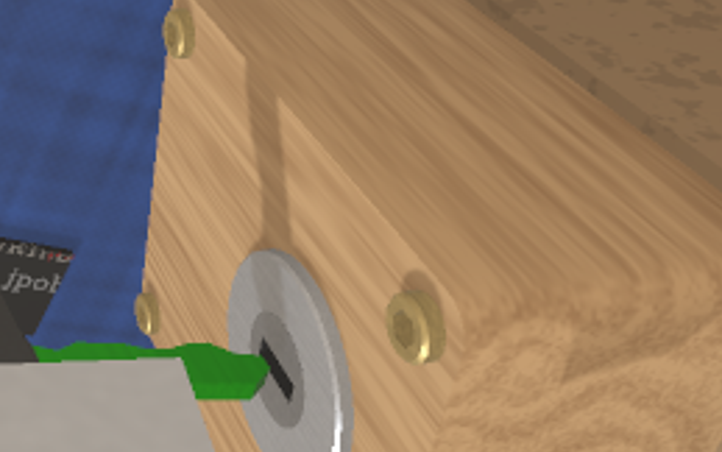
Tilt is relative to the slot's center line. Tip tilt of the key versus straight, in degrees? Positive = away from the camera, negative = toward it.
+8°
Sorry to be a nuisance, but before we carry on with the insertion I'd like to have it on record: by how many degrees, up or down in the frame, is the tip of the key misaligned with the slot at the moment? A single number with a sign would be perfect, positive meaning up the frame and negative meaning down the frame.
-8°
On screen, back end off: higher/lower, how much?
Higher, 8°
